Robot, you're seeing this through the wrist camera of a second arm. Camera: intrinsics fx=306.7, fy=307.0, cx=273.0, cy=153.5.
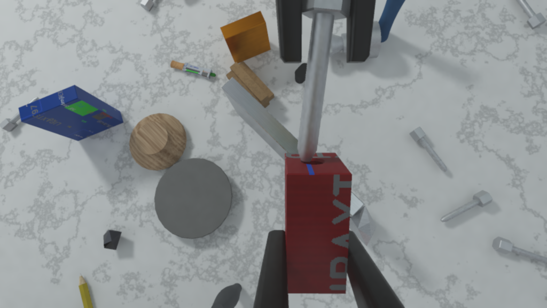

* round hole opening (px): [313, 161]
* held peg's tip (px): [305, 160]
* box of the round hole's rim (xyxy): [302, 158, 323, 163]
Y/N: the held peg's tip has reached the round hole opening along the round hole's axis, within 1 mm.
yes
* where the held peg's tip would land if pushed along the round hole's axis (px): [305, 161]
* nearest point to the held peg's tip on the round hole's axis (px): [313, 160]
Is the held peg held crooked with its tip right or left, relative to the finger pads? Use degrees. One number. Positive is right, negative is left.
-6
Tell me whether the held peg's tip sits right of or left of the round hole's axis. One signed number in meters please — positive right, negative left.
-0.002
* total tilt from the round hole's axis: 6 deg
